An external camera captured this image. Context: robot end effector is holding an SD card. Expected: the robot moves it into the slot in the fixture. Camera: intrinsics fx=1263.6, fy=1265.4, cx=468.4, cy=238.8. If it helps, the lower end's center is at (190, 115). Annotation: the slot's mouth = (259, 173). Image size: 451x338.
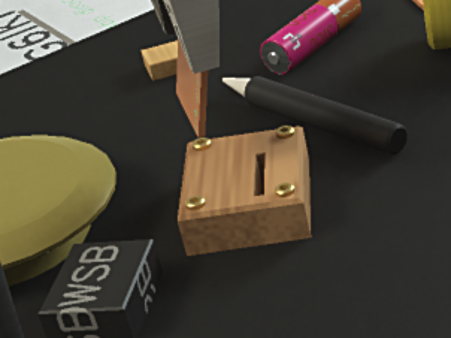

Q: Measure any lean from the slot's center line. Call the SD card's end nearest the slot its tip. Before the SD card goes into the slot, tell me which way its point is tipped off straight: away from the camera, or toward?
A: Away
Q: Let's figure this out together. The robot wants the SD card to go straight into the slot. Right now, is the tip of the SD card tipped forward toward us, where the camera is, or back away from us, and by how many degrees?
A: Back away from us, 9.3 degrees.
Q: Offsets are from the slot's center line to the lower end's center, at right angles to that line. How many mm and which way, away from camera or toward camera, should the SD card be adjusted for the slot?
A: 14.5 mm toward the camera.
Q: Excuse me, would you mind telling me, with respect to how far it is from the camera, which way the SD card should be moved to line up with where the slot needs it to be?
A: Nearer the camera
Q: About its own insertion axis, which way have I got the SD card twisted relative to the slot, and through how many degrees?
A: Counterclockwise, through 19.1 degrees.
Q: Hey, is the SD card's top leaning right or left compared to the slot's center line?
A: right
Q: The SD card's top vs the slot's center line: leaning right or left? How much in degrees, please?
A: right, 13.5°
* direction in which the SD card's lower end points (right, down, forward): [-0.17, 0.75, 0.64]
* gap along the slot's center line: 17.6 mm
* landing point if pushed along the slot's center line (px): (202, 163)
